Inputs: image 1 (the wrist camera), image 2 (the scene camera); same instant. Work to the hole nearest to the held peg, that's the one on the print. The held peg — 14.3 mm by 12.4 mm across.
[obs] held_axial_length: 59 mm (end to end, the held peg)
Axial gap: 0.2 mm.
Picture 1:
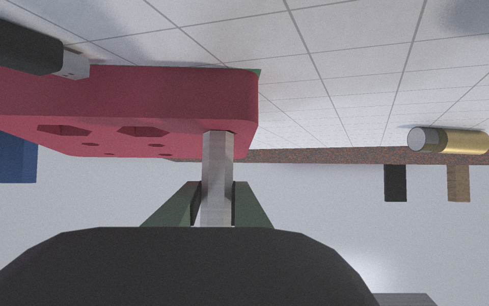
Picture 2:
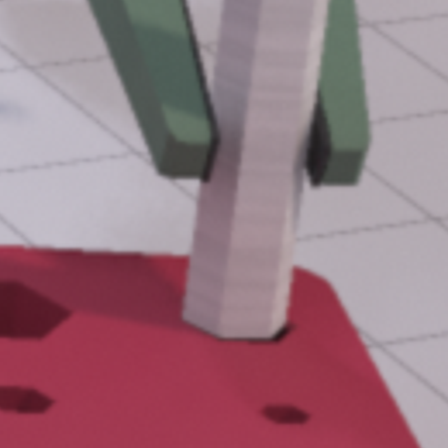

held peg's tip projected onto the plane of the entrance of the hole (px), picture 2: [233, 321]
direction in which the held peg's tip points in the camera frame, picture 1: [0.01, -0.99, 0.17]
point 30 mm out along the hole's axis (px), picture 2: [269, 115]
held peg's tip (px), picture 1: [218, 133]
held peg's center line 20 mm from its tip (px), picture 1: [217, 176]
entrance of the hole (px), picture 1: [220, 133]
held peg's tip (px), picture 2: [233, 320]
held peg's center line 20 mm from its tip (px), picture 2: [251, 182]
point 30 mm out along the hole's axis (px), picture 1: [219, 198]
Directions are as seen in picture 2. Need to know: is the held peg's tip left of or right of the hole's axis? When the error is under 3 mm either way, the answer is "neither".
neither
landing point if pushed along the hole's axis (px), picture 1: [218, 133]
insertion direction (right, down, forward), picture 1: [0.00, -0.99, 0.17]
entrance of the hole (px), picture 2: [239, 322]
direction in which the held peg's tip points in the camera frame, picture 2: [-0.07, 0.93, 0.36]
